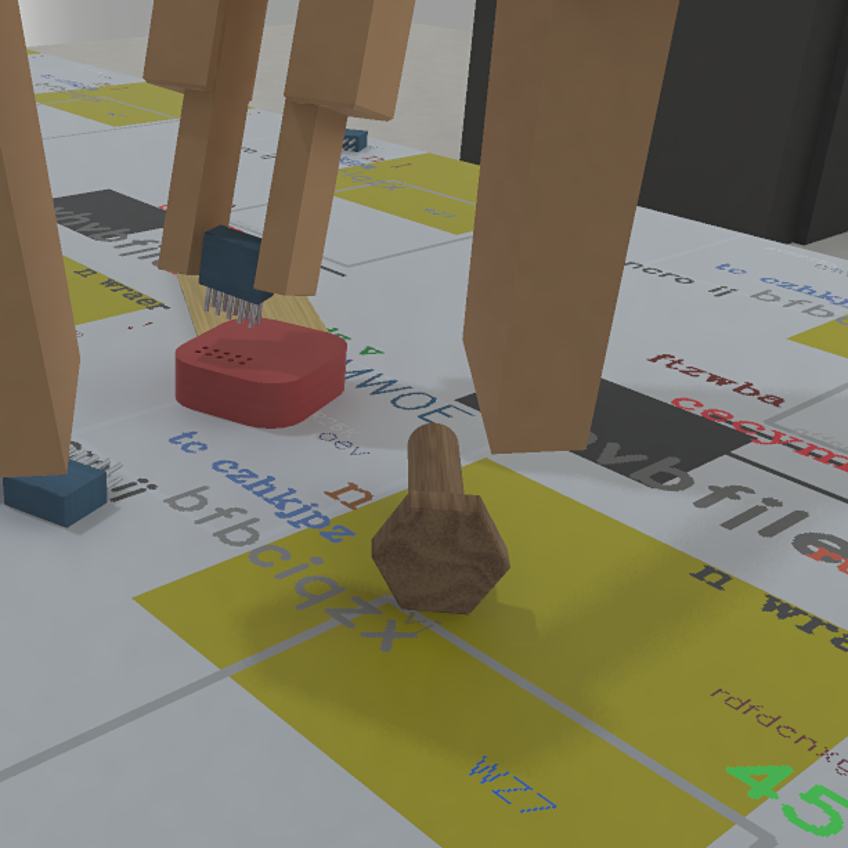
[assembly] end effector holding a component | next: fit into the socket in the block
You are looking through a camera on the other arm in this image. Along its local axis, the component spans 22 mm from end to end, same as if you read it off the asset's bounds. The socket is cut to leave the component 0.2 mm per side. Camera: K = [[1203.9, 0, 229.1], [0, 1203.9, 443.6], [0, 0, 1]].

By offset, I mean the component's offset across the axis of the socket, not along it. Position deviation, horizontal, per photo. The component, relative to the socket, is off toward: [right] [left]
Right

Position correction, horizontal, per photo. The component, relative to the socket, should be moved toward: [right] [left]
Left

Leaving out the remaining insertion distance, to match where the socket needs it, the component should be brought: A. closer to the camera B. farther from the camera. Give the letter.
A

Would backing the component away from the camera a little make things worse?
Yes

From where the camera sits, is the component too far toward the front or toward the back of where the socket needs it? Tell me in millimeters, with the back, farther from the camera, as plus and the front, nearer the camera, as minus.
+3.0 mm

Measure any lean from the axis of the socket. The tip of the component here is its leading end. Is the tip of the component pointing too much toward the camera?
No

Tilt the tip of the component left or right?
Right
